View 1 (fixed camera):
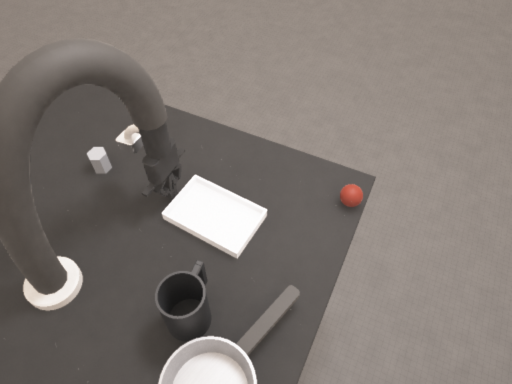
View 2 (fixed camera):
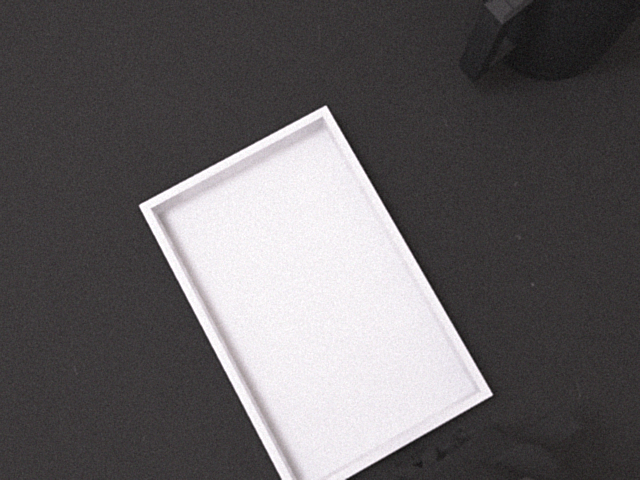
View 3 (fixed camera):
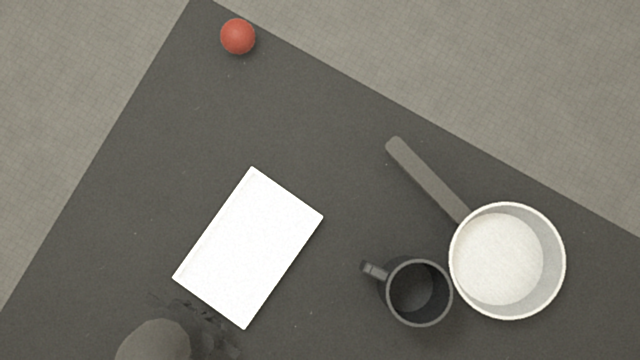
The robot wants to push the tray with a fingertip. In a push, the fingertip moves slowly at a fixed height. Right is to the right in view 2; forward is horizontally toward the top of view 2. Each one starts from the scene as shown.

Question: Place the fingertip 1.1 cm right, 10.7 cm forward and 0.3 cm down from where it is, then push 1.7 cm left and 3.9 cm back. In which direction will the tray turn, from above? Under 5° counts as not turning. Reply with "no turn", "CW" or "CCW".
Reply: CW

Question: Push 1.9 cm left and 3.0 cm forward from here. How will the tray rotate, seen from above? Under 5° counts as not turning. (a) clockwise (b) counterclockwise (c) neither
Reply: c

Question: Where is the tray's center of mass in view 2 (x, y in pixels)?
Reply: (312, 300)

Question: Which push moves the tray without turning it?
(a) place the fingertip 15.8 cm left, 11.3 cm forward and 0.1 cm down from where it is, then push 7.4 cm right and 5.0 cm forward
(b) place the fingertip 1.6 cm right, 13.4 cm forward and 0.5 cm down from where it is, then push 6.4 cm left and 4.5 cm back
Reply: (b)

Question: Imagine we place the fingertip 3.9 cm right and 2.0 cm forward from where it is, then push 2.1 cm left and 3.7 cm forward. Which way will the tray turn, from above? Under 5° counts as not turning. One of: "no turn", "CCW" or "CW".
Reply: CCW

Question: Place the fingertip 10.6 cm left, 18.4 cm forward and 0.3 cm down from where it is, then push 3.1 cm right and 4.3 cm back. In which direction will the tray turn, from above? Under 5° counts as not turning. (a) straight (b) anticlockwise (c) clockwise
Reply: a

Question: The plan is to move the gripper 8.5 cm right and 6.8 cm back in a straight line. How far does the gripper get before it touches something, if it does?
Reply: All the way

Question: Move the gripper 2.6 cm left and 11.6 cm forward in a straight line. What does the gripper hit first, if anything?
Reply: The tray

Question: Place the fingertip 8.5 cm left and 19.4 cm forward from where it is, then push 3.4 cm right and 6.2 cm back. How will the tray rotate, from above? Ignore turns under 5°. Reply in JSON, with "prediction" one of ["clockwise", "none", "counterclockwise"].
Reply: {"prediction": "clockwise"}

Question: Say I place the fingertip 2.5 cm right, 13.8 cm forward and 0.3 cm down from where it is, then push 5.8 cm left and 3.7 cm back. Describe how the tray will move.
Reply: It slides along with almost no turn.

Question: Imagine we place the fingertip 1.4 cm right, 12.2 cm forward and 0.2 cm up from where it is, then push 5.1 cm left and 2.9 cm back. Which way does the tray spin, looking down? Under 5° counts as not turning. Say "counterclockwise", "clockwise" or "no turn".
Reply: no turn

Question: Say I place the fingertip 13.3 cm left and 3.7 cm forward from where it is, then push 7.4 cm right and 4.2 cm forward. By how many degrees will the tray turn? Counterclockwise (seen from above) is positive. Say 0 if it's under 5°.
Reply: 0

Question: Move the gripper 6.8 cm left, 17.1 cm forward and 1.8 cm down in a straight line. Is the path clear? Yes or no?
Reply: No

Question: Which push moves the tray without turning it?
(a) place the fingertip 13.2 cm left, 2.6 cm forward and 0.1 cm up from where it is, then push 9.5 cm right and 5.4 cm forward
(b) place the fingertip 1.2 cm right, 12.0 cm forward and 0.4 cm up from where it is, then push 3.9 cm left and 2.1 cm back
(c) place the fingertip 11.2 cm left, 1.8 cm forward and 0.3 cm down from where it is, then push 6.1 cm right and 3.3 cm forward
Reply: (b)
